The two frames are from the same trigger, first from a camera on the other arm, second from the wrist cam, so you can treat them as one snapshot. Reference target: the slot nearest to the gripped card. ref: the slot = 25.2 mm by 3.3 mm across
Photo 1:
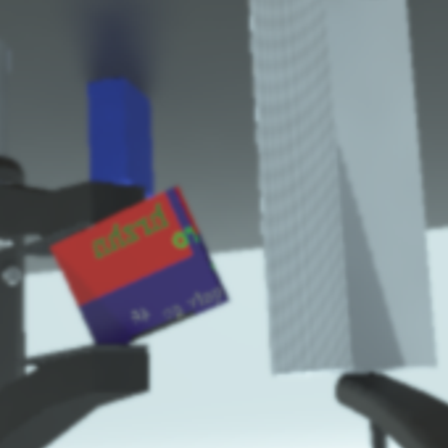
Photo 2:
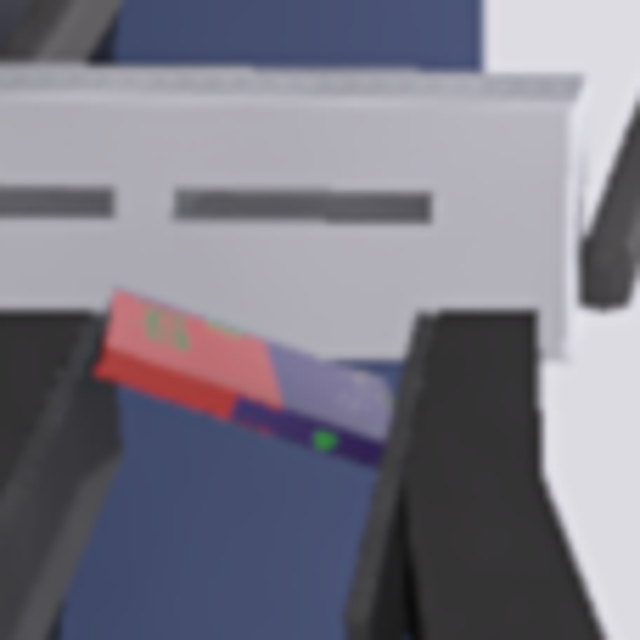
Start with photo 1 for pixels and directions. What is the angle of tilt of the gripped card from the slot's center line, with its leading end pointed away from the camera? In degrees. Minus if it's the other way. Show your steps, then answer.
Leading end at (202, 244)
30 mm back along its center line: (84, 297)
If it were straight, that would be at (93, 265)
The difference has a component of 18.6 px towards the camera
At about 3.69 px/mm, that's 18.6 / 3.69 = 5.0 mm
Its rear end leans asin(5.0 / 30) = 10° that way, so its leading end points away from the camera
Answer: 10
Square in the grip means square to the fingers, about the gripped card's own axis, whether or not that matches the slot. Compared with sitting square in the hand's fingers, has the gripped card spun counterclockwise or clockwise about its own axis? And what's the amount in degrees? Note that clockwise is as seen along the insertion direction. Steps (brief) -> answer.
Across its leading end, its midline runs from (176, 186) to (228, 302)
Square in the fingers, that would run from (188, 186) to (217, 304)
So it's rolled about 21° clockwise
Answer: clockwise, 21°
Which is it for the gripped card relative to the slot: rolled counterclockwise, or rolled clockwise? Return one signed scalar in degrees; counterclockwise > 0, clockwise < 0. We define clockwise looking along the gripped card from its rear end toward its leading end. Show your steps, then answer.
Across its leading end, its midline runs from (176, 186) to (228, 302)
Matched to the slot, that would run from (188, 186) to (217, 304)
So it's rolled about 20° clockwise
Answer: -20
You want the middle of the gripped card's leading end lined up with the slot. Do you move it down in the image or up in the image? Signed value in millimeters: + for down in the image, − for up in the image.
-1.3
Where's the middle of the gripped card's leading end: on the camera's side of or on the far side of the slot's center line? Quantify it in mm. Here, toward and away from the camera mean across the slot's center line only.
far side, 5.6 mm
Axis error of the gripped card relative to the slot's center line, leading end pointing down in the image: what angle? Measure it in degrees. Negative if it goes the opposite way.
-11
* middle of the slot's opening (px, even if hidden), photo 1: (297, 218)
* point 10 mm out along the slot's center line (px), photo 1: (251, 227)
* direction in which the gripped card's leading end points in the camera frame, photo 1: [0.82, -0.37, -0.43]
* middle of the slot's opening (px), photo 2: (303, 205)
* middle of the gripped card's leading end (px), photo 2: (245, 345)
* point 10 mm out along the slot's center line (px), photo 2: (283, 230)
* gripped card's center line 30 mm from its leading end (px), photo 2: (260, 410)
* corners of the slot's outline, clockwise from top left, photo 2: (173, 186), (433, 191), (433, 224), (172, 220)
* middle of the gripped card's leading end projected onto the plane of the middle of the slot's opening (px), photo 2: (302, 265)
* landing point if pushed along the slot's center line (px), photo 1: (317, 221)
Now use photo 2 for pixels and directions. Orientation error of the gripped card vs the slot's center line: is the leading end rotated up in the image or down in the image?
down
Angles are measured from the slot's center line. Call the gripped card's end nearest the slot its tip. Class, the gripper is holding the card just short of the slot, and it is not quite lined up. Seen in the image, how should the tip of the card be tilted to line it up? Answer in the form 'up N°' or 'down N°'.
up 7°
